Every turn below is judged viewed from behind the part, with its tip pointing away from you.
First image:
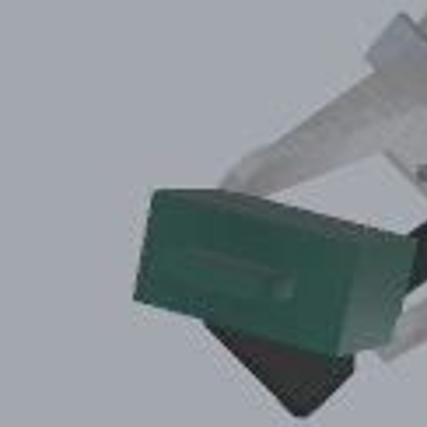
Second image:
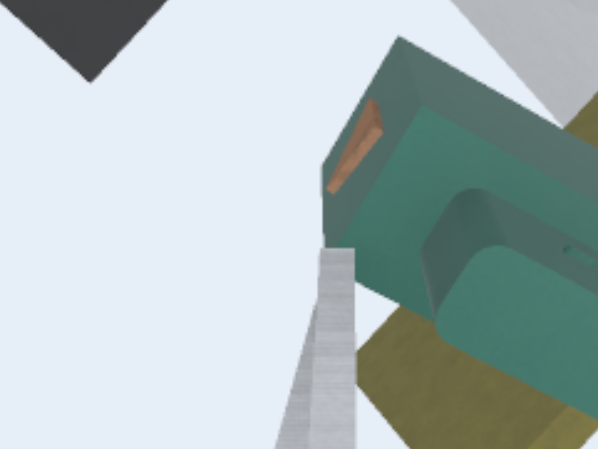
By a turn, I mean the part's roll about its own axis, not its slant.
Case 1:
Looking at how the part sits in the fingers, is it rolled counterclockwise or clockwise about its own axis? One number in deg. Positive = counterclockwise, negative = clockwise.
-30

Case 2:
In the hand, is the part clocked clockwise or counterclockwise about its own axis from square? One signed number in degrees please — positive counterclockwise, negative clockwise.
-30
